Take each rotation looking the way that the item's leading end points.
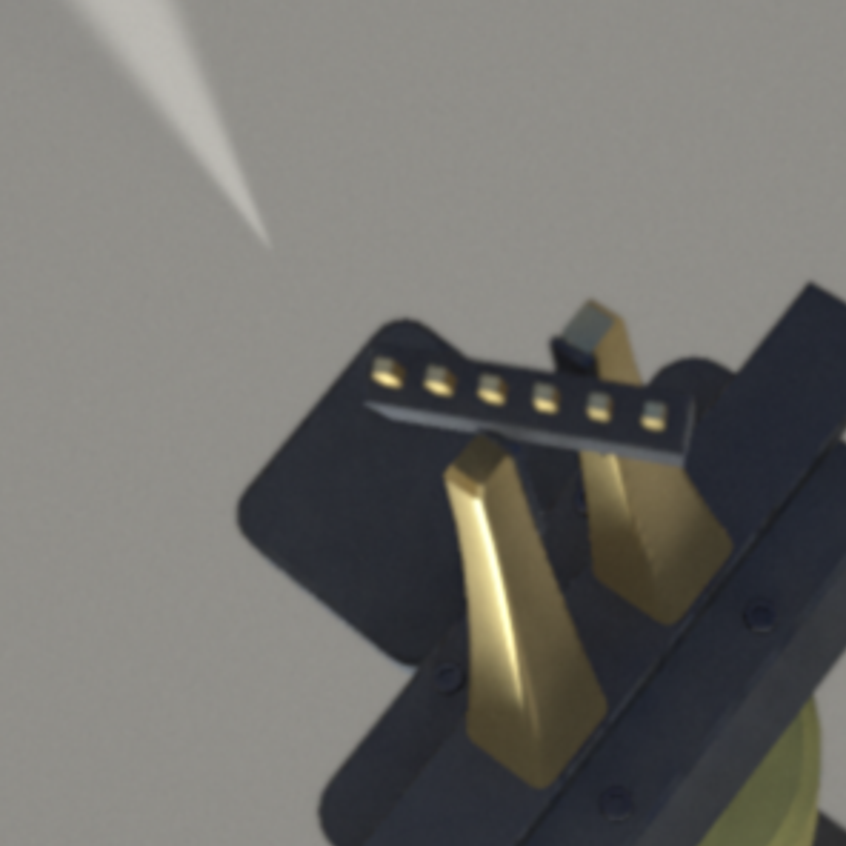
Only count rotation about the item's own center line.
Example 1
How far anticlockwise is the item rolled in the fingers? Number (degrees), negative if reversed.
-27
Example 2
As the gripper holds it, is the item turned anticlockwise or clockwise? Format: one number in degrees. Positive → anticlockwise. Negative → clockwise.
-27
